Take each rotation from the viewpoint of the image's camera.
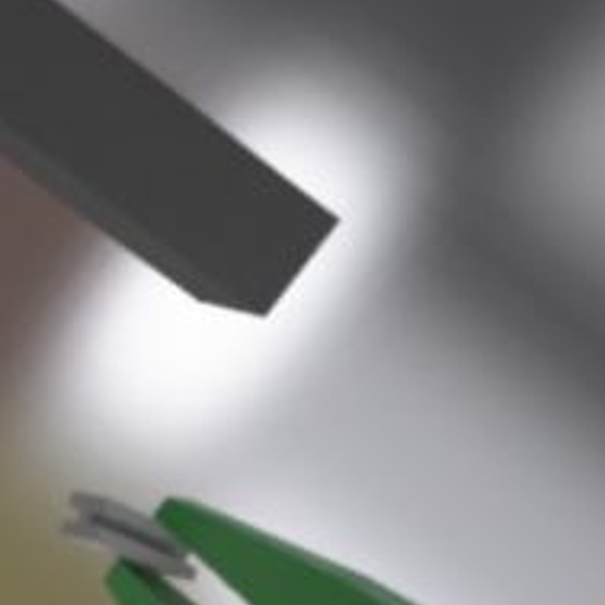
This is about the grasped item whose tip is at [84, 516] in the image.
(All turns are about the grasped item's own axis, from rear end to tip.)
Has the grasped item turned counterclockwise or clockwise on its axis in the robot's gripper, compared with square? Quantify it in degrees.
28° counterclockwise

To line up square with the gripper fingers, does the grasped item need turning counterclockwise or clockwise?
clockwise
